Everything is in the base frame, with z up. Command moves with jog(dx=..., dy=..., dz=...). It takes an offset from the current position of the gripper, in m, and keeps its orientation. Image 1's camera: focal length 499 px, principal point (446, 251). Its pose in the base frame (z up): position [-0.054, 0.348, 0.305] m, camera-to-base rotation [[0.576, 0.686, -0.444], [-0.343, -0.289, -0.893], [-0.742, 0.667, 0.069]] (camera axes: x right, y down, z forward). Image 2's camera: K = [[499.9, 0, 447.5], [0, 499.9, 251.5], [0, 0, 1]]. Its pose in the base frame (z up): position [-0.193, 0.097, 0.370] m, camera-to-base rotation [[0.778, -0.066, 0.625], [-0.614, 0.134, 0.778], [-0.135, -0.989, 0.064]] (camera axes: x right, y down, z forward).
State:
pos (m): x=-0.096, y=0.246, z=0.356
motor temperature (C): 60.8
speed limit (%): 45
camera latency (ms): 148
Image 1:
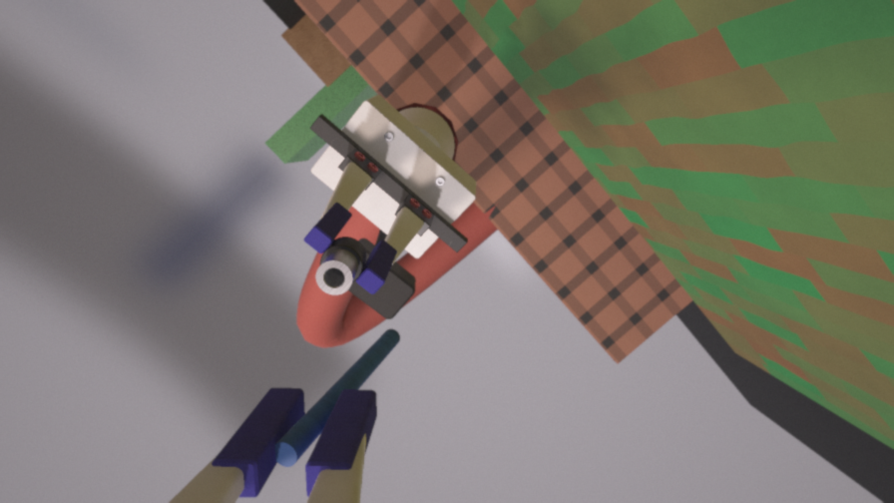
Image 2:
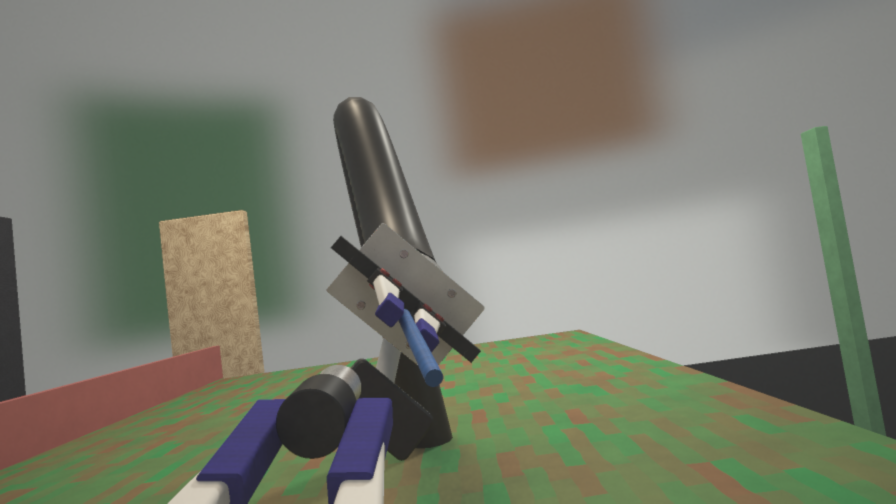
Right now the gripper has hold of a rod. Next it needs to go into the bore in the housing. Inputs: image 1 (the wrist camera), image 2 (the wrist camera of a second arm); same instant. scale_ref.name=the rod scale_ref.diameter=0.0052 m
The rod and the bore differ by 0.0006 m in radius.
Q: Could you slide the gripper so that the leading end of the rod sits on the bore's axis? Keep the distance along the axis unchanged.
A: jog(dx=-0.018, dy=0.014, dz=0.005)
